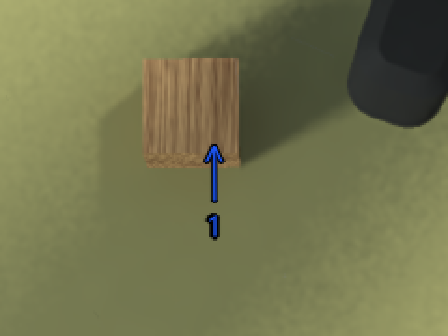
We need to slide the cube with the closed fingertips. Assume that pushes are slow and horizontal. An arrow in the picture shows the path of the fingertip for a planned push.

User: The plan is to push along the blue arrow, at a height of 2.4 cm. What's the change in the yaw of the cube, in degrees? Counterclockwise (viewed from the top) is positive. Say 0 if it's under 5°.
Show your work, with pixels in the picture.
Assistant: The push goes from [214, 200] to [214, 146].
In the picture, it goes mostly up.
The center of mass is at [192, 114].
The push's line passes right of the center of mass.
Pushing up, right of the center of mass, turns it counterclockwise.
Answer: 16
